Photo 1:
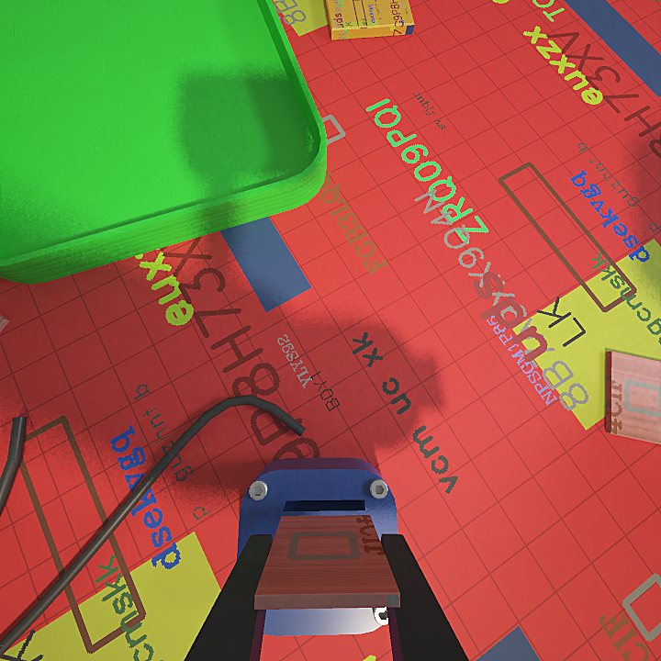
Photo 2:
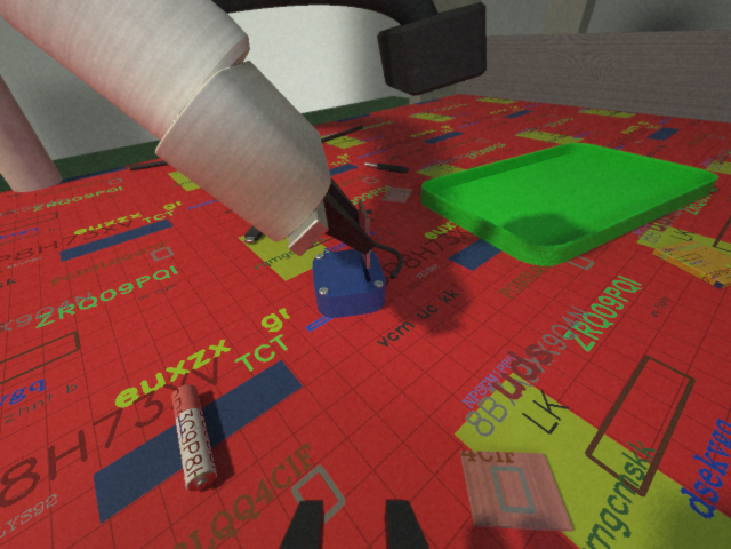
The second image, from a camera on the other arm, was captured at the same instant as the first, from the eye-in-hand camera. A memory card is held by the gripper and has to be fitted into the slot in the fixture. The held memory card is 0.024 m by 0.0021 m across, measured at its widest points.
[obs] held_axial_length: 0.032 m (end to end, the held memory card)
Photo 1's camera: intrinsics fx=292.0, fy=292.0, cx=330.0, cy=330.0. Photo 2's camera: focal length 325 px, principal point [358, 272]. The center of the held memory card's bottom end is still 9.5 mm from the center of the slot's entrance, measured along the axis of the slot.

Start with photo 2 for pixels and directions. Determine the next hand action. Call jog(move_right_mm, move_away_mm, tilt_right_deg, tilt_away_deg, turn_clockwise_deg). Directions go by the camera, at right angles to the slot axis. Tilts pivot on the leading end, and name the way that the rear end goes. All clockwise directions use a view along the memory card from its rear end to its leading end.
jog(0.1, 0.4, 0, 0, 0)
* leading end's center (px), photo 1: [326, 519]
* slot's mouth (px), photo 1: [324, 505]
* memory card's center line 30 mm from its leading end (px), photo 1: [327, 593]
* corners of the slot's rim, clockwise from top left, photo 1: [283, 500], [364, 499], [365, 510], [282, 511]
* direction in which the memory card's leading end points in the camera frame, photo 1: [-0.02, 0.21, 0.98]
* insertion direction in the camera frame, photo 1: [-0.03, 0.21, 0.98]
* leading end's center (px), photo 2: [364, 257]
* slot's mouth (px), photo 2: [365, 269]
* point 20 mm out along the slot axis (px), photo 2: [364, 242]
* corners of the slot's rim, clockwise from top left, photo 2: [359, 259], [364, 258], [371, 281], [366, 282]
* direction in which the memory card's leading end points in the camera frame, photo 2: [0.04, 0.81, 0.59]
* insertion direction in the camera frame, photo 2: [0.04, 0.80, 0.59]
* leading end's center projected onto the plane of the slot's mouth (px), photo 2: [365, 270]
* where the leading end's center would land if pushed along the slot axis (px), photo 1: [325, 506]
